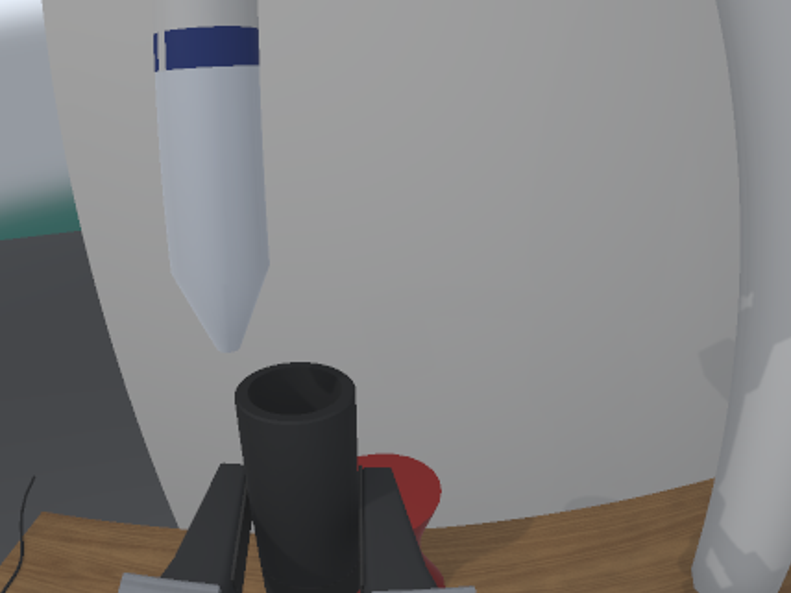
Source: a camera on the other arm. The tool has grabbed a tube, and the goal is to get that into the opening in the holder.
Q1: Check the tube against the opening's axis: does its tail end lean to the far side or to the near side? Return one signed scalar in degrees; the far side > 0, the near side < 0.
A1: 0

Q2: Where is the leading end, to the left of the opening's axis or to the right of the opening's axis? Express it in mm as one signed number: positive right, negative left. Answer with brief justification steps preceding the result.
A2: Leading end at (228, 347), opening at (294, 389)
Gap along the axis ≈ 9.7 mm
Pushed straight in, it lands at (234, 396)
Its miss has a component of 60.5 px left
Scale that way ≈ 5.71 px/mm
Offset = 60.5 / 5.71 = 10.6 mm
Final answer: -10.6

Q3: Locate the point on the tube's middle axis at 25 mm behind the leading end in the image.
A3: (214, 201)

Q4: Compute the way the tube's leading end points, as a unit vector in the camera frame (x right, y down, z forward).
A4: [0.03, 0.98, 0.20]

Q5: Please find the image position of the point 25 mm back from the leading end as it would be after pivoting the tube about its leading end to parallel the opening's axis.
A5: (214, 201)

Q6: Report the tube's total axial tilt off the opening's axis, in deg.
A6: 0 deg
